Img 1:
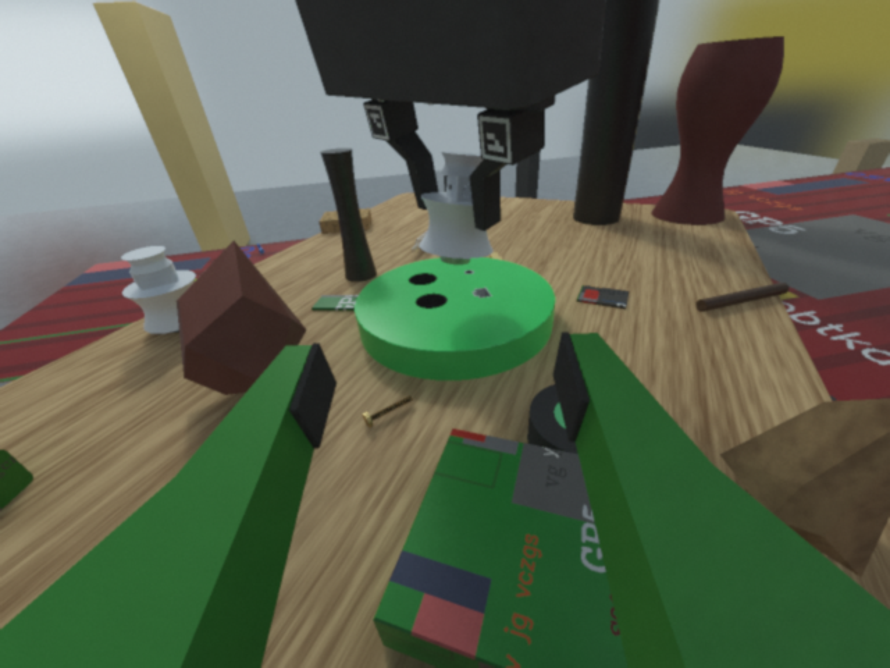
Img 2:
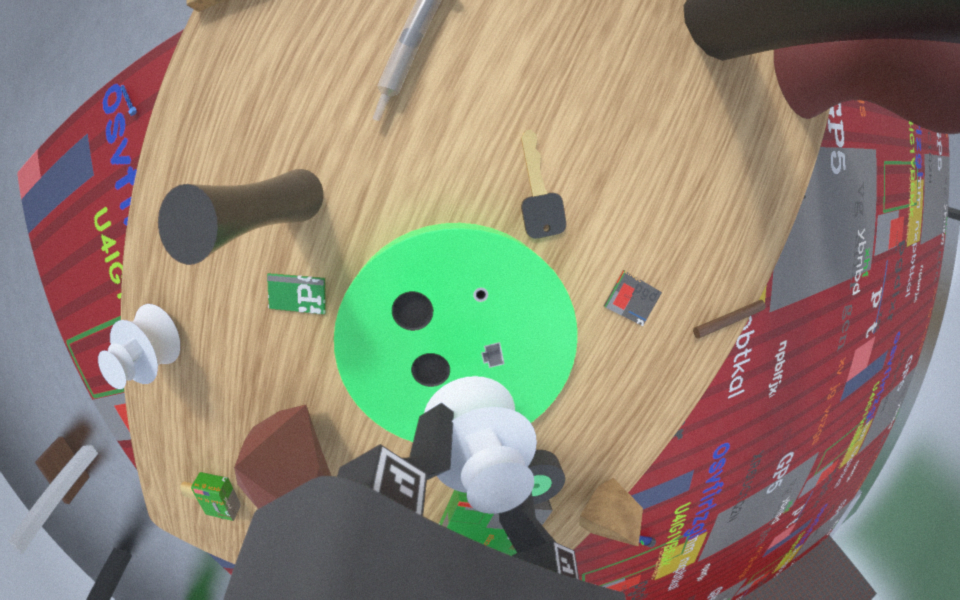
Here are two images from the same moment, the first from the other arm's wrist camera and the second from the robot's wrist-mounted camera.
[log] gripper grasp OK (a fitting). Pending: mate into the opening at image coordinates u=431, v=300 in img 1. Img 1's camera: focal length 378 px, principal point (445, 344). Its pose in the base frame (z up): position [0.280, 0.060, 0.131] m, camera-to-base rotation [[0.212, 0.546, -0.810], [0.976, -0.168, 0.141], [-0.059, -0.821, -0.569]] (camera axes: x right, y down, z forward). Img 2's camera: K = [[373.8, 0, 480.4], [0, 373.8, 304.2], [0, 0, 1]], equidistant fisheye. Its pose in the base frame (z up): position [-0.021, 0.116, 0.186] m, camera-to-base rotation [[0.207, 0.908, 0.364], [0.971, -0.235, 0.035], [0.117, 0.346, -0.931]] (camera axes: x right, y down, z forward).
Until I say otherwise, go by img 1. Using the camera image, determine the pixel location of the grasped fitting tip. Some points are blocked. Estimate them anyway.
(455, 260)

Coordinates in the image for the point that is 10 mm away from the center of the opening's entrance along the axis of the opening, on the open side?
(430, 286)

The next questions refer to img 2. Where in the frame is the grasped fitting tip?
(466, 410)

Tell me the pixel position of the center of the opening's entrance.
(430, 370)

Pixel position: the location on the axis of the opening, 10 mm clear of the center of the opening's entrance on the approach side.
(430, 380)

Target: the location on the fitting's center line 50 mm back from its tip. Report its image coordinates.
(497, 481)

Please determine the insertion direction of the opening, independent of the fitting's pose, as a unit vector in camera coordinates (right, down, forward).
[-0.12, -0.35, 0.93]

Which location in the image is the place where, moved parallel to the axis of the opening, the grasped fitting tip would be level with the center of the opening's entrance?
(462, 378)

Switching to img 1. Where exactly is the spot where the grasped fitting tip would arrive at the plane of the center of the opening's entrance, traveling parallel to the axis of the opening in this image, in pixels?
(457, 303)

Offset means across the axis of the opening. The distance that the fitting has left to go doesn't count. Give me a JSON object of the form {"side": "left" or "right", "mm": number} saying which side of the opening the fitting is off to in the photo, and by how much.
{"side": "right", "mm": 16}

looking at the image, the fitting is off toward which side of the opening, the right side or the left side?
the right side

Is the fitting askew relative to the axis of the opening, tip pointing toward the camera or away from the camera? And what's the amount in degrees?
toward, 5°

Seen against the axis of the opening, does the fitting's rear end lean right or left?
right

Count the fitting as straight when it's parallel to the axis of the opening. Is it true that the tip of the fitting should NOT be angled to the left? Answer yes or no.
yes

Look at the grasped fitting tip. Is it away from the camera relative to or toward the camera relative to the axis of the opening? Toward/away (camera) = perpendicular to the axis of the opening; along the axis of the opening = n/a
toward

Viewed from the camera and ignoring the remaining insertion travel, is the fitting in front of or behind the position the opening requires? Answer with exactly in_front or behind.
in_front

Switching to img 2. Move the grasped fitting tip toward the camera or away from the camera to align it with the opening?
toward
